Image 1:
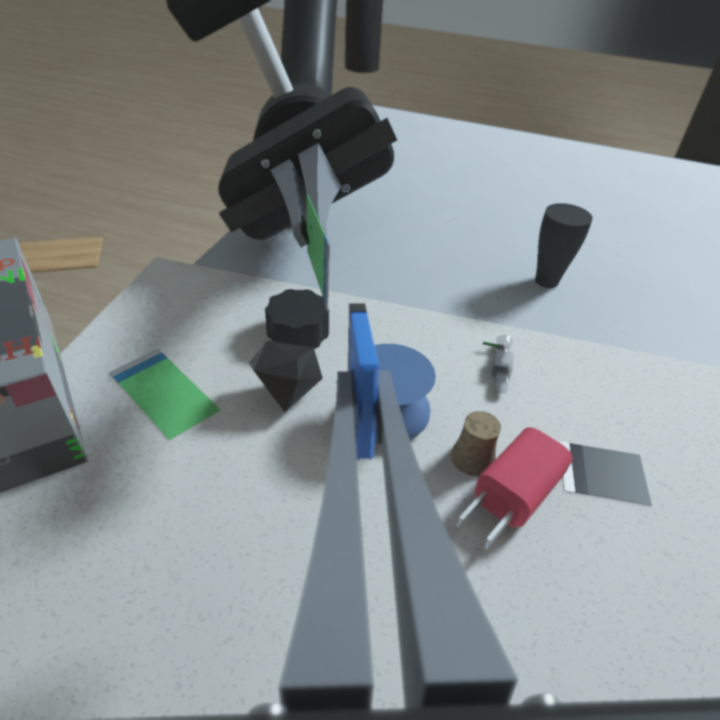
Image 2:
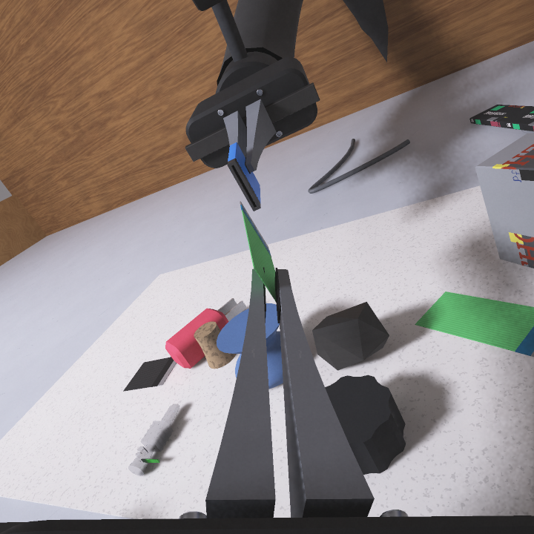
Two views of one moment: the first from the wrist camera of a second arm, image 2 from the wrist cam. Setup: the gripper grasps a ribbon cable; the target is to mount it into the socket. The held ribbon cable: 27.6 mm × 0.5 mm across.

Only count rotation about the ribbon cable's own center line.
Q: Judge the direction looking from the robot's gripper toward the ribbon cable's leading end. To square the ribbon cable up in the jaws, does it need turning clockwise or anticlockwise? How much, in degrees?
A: Clockwise, 30.3°

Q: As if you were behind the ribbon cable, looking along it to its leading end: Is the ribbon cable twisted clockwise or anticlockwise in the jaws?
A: Anticlockwise
